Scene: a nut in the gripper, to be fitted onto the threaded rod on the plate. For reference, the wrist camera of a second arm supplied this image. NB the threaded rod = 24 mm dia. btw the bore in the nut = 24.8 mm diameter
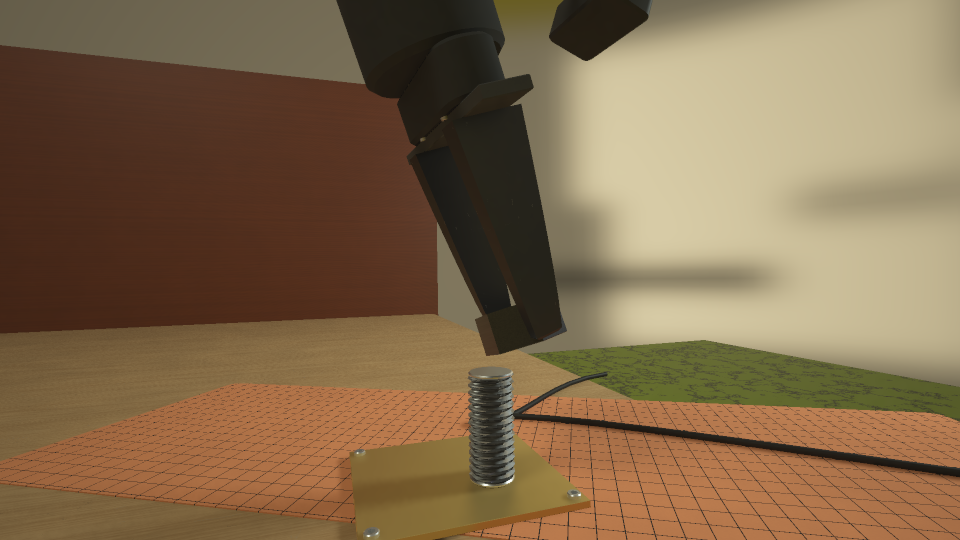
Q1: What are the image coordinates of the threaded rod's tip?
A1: (490, 371)

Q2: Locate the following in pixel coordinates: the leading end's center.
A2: (526, 344)

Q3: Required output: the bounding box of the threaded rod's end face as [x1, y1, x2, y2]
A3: [469, 366, 511, 376]

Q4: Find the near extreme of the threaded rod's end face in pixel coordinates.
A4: (489, 376)

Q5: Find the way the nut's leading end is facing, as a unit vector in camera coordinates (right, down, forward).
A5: [0.30, 0.94, -0.13]

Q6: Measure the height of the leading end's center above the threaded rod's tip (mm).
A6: 13.4 mm

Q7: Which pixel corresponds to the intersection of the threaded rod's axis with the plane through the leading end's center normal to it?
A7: (490, 345)

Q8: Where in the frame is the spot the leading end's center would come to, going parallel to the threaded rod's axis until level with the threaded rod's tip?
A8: (526, 369)

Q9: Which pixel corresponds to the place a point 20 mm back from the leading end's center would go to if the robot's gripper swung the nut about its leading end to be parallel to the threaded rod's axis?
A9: (525, 305)

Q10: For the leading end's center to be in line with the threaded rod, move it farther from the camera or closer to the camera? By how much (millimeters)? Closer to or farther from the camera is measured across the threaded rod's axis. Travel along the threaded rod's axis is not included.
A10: Hard to tell from this view: probably between 11.0 mm closer and 1.0 mm closer. A closer look or another angle would help.

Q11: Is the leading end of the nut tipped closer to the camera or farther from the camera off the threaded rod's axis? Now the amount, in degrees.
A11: Closer, 6.6°

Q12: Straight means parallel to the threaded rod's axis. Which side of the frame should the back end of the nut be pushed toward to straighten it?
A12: Right

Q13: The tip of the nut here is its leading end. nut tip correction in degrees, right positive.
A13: -17.2

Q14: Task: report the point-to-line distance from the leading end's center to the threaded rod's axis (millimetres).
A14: 18.9 mm
